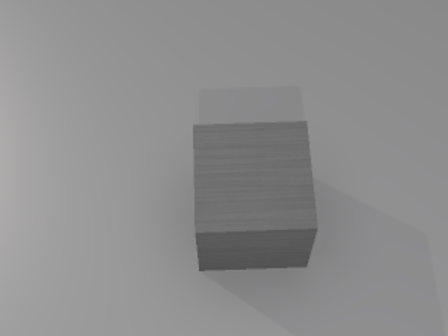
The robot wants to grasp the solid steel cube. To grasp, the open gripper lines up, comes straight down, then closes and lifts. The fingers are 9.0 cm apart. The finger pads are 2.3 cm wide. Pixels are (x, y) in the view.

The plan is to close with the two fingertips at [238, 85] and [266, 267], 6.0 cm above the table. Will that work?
No
